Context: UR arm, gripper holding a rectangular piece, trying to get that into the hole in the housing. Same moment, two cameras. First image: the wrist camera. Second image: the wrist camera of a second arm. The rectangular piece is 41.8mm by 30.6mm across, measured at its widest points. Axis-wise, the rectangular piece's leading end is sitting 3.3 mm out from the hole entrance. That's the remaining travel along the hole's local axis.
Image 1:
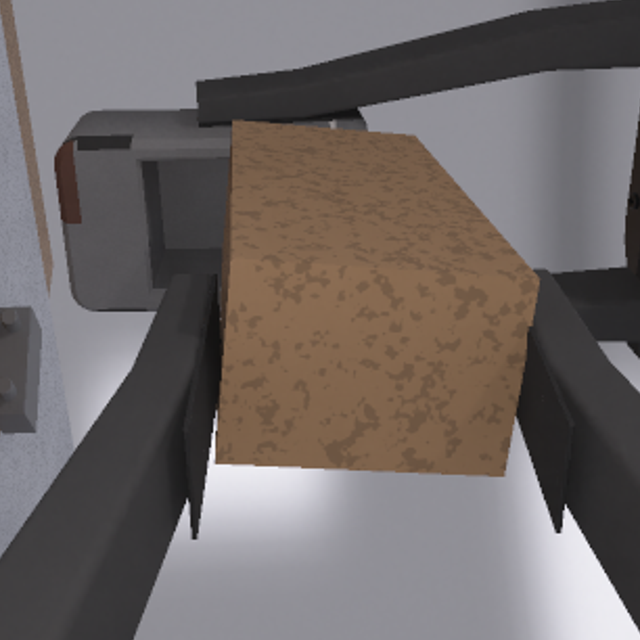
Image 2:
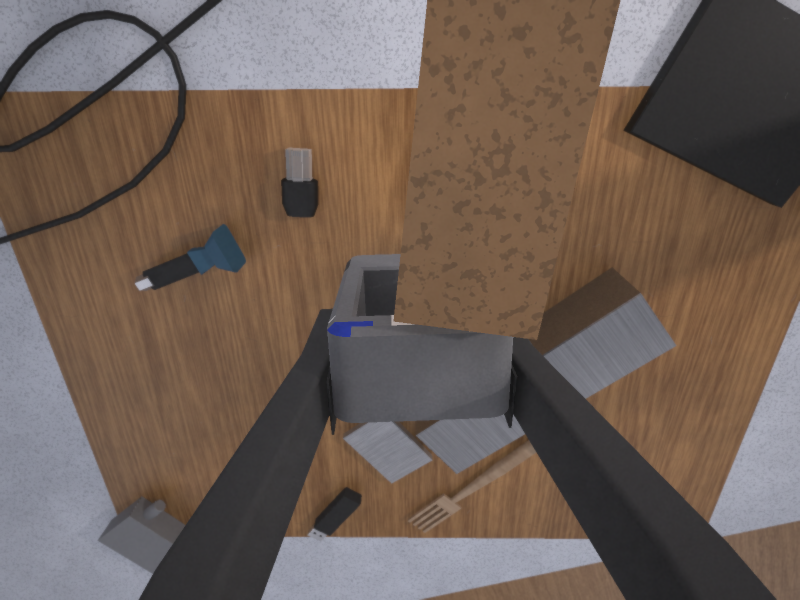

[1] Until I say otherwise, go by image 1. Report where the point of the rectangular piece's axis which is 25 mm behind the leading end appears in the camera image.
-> (327, 224)
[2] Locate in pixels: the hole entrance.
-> (240, 227)
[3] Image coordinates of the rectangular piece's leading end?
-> (317, 192)
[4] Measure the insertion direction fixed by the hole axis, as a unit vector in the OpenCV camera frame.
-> [-0.01, -0.42, 0.91]
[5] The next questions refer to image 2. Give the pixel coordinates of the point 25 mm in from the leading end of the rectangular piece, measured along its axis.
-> (477, 195)
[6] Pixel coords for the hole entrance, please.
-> (417, 285)
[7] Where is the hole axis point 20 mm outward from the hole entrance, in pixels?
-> (416, 217)
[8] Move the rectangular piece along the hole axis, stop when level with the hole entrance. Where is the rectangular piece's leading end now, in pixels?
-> (460, 306)
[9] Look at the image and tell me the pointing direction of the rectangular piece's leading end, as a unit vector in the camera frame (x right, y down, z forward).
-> [-0.10, 0.92, 0.39]
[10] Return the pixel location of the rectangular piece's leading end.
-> (461, 294)
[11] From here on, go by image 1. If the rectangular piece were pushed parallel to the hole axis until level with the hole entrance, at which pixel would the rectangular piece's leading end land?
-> (317, 187)
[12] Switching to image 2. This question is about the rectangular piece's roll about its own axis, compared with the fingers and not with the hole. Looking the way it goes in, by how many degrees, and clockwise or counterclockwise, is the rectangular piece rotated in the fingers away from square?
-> It's rotated 6.5° clockwise away from square.
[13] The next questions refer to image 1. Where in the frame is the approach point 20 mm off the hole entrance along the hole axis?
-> (234, 264)
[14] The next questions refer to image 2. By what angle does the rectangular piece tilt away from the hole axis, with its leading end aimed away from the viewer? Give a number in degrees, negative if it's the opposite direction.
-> 3.4
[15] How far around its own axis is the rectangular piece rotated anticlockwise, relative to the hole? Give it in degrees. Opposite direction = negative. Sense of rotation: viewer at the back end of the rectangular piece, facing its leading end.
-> -6.7
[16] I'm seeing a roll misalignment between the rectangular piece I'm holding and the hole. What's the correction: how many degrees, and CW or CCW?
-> 6.7° CCW
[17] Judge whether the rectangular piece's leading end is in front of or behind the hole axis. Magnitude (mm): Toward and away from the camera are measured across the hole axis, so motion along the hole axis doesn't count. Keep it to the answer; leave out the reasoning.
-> 17 mm in front
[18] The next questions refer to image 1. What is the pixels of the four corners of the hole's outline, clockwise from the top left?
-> (140, 162), (333, 159), (333, 287), (152, 290)
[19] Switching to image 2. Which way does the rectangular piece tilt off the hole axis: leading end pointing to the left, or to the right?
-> Left
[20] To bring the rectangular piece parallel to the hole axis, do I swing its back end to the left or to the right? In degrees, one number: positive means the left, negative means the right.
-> 7.3
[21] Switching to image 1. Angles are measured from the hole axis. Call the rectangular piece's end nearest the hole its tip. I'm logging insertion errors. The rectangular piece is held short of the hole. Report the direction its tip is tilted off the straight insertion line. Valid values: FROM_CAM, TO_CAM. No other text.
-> FROM_CAM
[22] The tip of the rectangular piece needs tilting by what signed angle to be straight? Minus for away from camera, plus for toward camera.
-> +7.2°
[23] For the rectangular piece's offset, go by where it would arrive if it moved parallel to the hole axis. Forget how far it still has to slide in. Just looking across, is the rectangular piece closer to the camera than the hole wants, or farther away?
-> closer
